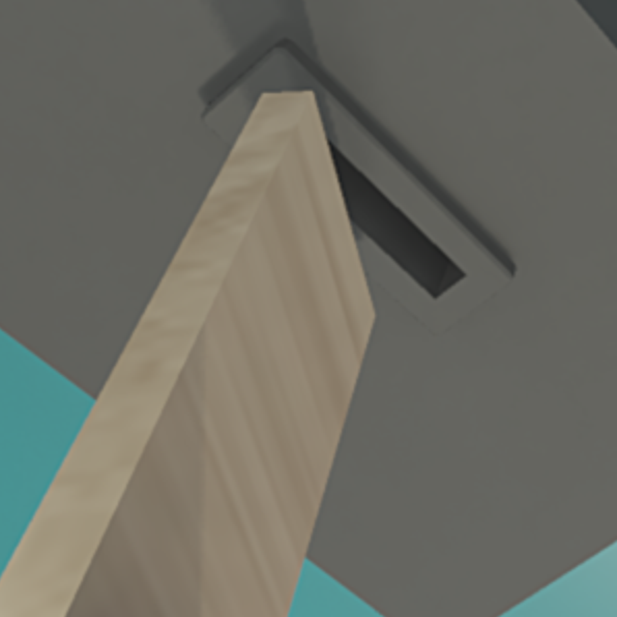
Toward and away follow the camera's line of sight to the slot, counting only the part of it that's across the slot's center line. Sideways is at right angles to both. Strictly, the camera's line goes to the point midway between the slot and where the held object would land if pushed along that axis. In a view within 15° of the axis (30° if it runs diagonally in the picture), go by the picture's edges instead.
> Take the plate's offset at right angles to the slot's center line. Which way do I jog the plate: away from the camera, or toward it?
away
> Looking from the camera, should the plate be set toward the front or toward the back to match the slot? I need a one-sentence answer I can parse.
It should be set toward the back.
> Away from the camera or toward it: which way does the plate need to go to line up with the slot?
away
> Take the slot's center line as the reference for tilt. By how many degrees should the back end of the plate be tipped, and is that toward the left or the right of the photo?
4°, toward the left.
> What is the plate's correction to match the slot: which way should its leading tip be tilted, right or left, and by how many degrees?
Right, 4 degrees
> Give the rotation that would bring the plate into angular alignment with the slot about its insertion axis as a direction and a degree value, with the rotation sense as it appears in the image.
anticlockwise 35 deg
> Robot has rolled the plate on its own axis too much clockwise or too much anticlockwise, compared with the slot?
clockwise
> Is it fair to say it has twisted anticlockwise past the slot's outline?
No
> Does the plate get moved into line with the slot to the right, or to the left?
right
